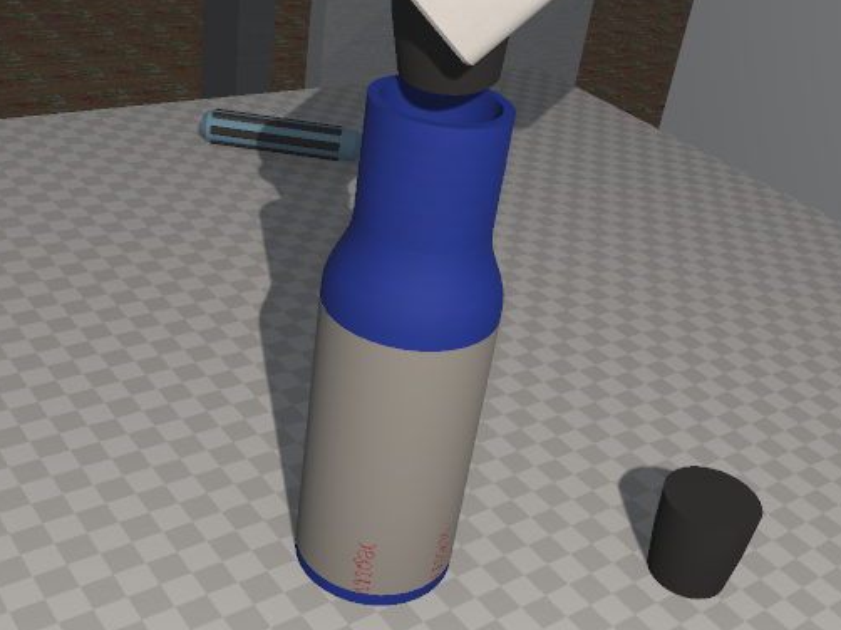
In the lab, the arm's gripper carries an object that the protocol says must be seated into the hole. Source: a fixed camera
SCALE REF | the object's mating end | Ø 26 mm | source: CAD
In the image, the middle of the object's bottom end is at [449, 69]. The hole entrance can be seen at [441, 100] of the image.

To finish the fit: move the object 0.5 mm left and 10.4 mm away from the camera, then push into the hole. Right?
Not yet. That move goes the wrong way. Tilt the object's rear end 5 deg right and 10 deg away from the camera, pivoting on its bottom. Move the object 0.5 mm left and 10.4 mm toward the camera. Then guide it straight in.
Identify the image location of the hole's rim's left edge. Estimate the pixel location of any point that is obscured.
[379, 90]
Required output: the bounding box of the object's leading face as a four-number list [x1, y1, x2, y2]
[397, 45, 500, 95]
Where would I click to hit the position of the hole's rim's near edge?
[438, 121]
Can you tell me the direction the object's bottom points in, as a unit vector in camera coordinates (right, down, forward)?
[-0.05, 0.73, 0.68]
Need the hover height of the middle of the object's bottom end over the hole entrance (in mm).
3.5
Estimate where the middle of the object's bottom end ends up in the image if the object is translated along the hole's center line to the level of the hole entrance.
[446, 84]
